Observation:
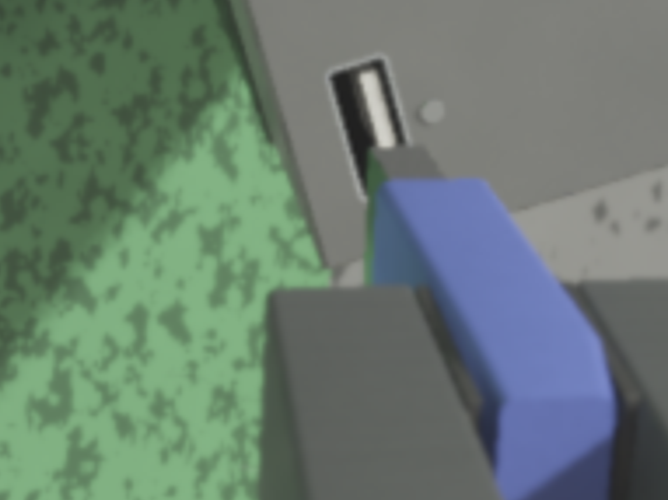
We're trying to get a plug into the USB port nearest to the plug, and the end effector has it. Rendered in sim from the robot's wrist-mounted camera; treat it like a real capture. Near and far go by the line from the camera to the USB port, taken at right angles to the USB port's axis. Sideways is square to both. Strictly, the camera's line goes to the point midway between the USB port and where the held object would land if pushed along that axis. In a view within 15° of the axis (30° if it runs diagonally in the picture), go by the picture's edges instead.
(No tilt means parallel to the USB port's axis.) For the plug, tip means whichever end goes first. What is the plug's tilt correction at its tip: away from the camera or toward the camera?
The tip needs 3° toward the camera.
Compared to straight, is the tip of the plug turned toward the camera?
No
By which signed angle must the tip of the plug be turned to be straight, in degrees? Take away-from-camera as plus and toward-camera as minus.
-3°
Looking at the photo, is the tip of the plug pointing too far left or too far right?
It's pointing too far left.
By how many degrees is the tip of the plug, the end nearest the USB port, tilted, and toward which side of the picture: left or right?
2° to the left
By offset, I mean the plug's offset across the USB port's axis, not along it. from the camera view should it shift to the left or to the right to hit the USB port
to the right
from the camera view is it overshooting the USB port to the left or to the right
to the left
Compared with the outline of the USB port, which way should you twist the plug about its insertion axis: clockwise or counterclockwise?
Twist it counterclockwise.
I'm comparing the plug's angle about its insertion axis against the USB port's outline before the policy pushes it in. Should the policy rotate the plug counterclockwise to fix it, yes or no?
Yes.
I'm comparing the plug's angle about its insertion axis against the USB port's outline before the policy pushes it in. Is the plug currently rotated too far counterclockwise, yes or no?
No.
